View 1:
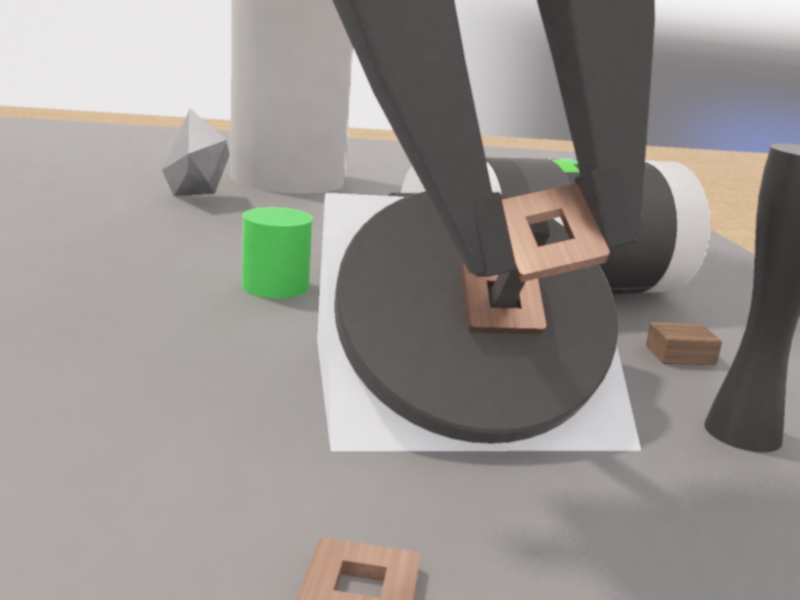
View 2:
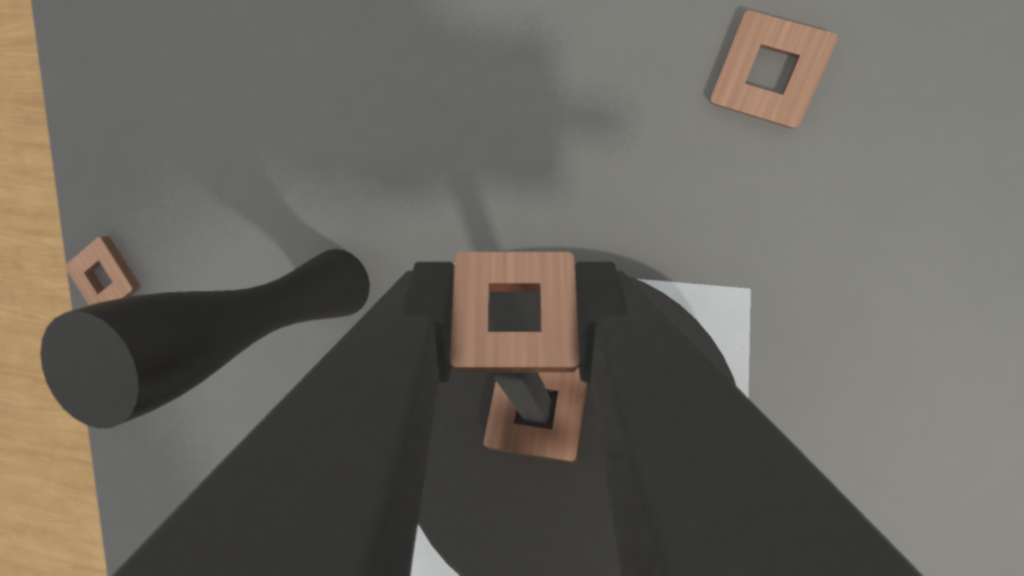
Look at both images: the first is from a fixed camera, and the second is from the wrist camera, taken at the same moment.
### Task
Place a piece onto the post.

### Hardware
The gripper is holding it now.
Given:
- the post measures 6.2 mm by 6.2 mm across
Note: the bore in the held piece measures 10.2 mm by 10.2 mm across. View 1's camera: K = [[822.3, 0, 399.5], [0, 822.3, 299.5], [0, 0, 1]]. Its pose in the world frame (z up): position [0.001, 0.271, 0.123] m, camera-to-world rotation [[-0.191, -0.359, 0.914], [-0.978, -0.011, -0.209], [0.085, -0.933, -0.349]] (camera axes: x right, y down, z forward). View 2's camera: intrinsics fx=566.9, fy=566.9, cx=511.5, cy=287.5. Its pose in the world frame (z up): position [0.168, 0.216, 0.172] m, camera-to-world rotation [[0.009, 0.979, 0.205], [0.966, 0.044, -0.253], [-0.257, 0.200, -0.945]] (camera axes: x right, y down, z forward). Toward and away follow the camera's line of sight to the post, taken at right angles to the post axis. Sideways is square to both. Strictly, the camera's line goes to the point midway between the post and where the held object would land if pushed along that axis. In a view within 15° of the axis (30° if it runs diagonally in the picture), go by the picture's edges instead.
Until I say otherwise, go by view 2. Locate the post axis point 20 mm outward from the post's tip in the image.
(488, 327)
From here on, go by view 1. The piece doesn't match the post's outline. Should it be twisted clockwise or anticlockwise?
clockwise
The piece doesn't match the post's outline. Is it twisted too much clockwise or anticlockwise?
anticlockwise
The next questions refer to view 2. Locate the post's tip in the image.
(510, 363)
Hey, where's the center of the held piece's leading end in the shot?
(514, 314)
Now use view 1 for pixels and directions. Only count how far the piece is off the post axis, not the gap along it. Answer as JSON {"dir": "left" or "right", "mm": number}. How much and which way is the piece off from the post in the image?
{"dir": "right", "mm": 4}
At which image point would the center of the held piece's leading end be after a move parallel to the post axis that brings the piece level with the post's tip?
(541, 249)
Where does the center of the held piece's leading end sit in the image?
(548, 236)
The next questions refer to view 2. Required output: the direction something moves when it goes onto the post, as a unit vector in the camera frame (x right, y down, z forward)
[0.18, 0.43, 0.89]
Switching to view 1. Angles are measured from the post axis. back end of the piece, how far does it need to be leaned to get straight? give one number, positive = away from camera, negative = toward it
+6°
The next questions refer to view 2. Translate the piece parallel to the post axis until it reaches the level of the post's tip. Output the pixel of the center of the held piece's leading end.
(519, 325)
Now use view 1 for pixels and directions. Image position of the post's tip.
(538, 224)
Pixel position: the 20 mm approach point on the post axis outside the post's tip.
(561, 176)
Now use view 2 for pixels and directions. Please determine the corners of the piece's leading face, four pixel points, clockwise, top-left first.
(457, 261), (571, 261), (577, 373), (452, 373)
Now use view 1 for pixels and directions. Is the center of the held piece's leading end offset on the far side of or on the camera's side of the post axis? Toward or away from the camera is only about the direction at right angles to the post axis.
Camera's side
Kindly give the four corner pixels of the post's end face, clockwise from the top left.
(527, 215), (545, 216), (548, 232), (530, 231)
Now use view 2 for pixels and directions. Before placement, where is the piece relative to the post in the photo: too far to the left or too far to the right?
It's too far to the right.
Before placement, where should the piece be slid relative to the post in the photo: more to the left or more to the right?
It should be slid more to the left.
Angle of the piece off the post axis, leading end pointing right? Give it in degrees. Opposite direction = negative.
-9
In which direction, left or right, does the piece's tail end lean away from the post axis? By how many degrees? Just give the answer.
9 deg right
